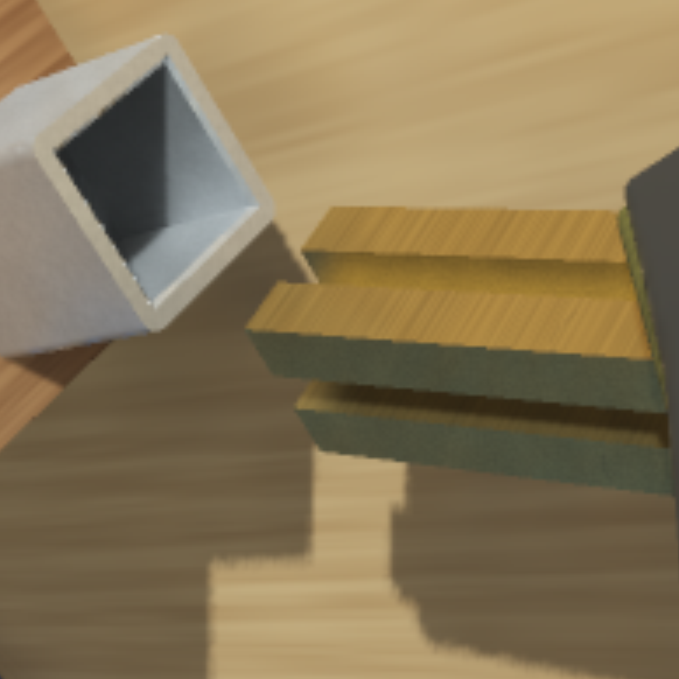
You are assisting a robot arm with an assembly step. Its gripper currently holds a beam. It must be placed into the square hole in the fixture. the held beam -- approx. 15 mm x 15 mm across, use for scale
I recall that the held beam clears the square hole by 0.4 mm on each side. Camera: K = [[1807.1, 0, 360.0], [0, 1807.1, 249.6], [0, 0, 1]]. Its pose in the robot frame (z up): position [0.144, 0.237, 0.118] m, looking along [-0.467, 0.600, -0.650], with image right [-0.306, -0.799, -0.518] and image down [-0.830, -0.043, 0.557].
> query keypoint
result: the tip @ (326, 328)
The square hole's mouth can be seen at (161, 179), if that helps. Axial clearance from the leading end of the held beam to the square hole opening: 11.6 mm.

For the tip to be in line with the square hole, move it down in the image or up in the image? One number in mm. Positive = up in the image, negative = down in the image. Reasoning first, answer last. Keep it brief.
Tip at (326, 328), square hole at (161, 179)
Gap along the axis ≈ 11.6 mm
Pushed straight in, it lands at (237, 344)
Its miss has a component of 177.0 px down in the image
Scale that way ≈ 11.15 px/mm
Offset = 177.0 / 11.15 = 15.9 mm
Answer: 15.9
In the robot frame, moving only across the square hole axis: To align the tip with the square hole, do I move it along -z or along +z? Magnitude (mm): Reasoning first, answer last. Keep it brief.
Move down in the image ≈ -15.9 mm, along [-0.88, -0.21, 0.42]
Move farther from the camera ≈ -4.5 mm, along [-0.41, -0.10, -0.91]
z: -15.9 × 0.42 + -4.5 × -0.91 = -2.6 mm
Answer: -z, 2.6 mm
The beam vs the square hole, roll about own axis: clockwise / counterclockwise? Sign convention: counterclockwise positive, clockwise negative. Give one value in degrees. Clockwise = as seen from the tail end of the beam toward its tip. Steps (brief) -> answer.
Across its tip, its midline runs from (283, 392) to (366, 268)
Matched to the square hole, that would run from (277, 381) to (371, 279)
So it's rolled about 9° counterclockwise
Answer: 9
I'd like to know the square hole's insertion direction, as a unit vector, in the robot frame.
[-0.23, 0.97, 0.00]
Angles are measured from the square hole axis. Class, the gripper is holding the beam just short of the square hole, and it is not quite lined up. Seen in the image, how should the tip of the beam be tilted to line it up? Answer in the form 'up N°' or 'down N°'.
down 11°
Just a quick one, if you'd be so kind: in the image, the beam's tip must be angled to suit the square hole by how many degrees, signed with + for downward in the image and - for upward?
+11°
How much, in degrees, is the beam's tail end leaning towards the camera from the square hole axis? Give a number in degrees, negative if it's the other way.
-4
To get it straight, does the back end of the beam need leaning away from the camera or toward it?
Toward the camera
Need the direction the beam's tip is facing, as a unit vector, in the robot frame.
[-0.03, 1.00, -0.01]
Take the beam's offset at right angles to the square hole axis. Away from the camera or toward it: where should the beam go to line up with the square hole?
Toward it
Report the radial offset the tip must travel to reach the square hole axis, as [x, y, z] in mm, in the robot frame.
[15.9, 3.8, -2.6]
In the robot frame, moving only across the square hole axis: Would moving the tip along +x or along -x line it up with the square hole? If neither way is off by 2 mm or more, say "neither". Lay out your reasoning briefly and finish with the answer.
Move down in the image ≈ -15.9 mm, along [-0.88, -0.21, 0.42]
Move farther from the camera ≈ -4.5 mm, along [-0.41, -0.10, -0.91]
x: -15.9 × -0.88 + -4.5 × -0.41 = 15.8 mm
Answer: +x
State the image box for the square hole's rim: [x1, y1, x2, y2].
[58, 61, 255, 302]
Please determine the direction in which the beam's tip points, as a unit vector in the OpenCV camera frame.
[-0.79, -0.03, 0.62]
